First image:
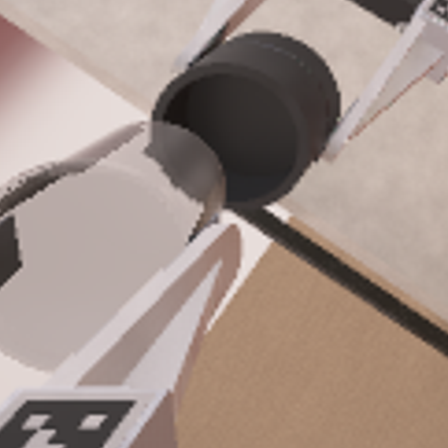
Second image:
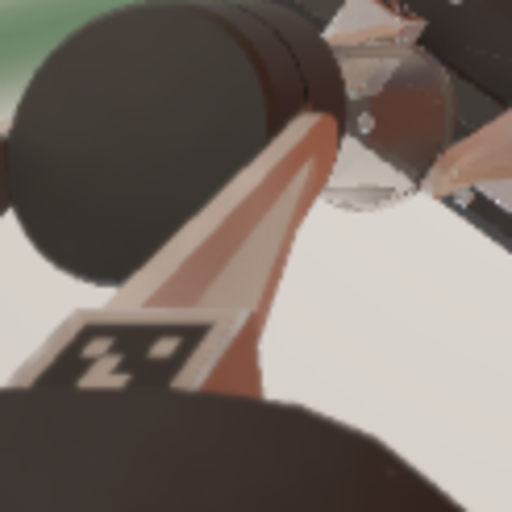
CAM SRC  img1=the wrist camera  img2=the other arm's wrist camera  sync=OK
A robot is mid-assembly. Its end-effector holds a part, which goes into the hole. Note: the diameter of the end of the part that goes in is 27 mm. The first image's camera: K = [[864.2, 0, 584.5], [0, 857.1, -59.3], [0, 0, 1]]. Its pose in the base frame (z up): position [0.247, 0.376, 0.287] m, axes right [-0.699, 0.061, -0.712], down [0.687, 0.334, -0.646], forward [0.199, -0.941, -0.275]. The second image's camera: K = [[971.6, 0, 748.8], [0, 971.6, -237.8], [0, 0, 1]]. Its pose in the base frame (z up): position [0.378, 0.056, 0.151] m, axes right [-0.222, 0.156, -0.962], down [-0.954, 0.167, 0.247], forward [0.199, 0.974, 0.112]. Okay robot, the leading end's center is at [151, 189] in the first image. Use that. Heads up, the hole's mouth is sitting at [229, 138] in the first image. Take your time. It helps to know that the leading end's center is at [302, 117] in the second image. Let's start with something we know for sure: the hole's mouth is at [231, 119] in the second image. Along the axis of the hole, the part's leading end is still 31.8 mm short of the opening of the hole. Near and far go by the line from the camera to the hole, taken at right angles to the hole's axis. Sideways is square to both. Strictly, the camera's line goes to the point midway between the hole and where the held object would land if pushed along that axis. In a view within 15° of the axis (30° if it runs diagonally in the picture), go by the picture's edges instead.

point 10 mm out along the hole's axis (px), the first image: [209, 158]
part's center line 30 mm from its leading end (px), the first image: [82, 269]
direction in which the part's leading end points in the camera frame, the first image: [-0.13, -0.13, 0.98]
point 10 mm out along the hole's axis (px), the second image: [262, 112]
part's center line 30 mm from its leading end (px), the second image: [376, 122]
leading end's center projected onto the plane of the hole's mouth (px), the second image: [210, 141]
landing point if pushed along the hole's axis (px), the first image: [224, 121]
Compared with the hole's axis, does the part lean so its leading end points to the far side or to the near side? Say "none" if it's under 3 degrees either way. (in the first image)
far side
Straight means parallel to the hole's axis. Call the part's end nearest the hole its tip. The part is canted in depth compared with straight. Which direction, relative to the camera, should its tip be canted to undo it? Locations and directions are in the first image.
Toward the camera
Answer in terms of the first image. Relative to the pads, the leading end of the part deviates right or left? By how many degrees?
left, 9.3 degrees
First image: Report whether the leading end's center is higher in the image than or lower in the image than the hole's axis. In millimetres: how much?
higher, 4 mm
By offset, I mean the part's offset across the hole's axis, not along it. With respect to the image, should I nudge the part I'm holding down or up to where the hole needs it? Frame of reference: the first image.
down
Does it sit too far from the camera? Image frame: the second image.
Yes.
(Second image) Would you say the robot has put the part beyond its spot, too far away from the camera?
Yes
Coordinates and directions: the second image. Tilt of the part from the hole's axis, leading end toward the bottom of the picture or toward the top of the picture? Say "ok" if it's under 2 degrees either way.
up
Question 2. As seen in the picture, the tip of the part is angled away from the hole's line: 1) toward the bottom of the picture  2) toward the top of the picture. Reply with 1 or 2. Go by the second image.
2
